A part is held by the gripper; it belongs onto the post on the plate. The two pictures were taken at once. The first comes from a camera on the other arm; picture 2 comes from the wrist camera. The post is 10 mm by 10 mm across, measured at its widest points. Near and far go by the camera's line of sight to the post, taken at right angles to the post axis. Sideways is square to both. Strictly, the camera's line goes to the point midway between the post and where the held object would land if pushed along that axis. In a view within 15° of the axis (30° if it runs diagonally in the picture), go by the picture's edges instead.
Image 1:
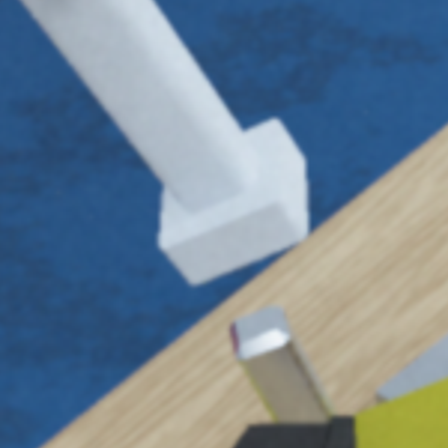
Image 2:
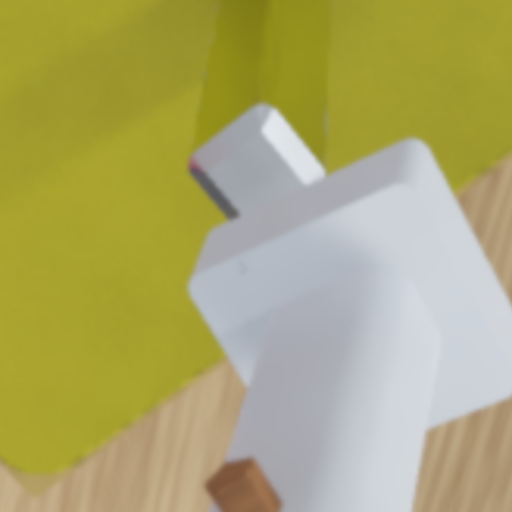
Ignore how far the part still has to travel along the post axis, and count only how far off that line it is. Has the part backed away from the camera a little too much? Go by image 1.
No
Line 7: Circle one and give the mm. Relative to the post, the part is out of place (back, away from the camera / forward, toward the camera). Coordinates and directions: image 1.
Forward, toward the camera, 7.0 mm
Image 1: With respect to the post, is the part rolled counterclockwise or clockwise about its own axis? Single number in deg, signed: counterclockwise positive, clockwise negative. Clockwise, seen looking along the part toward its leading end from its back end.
-9
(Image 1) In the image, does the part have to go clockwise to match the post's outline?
No.
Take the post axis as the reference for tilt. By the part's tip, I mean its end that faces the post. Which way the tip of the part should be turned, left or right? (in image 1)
It should be turned to the left.
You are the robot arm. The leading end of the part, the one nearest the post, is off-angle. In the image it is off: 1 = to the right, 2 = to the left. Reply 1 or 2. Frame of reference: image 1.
1
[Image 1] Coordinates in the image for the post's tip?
(254, 325)
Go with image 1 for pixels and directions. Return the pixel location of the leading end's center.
(248, 221)
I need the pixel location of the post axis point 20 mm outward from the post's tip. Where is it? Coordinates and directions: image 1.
(206, 239)
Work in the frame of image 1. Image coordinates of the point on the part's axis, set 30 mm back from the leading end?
(136, 66)
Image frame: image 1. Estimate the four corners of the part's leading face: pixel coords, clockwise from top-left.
(194, 204), (305, 156), (309, 239), (190, 288)
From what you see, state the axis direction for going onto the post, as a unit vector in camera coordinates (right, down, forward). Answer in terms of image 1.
[0.27, 0.62, 0.74]
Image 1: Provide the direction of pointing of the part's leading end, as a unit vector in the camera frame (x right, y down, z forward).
[0.39, 0.58, 0.71]
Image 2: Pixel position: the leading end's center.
(365, 286)
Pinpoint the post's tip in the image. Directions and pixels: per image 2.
(255, 179)
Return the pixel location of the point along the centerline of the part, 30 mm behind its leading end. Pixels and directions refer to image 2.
(315, 489)
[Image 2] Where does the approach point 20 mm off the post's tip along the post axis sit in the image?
(245, 268)
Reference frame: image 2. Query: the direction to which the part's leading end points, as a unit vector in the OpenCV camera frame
[0.19, -0.62, 0.76]
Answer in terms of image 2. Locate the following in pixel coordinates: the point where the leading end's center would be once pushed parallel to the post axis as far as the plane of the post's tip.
(364, 174)
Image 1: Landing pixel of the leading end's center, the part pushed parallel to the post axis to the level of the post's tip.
(305, 329)
